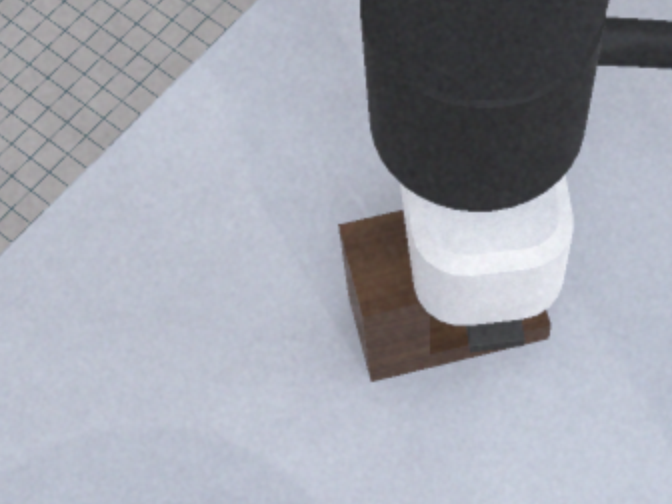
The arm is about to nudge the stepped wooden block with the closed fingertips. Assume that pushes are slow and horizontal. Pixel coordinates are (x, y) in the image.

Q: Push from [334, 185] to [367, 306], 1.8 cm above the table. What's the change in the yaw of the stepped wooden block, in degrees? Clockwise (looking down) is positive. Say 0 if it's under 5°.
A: -41

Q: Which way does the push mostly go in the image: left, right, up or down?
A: down
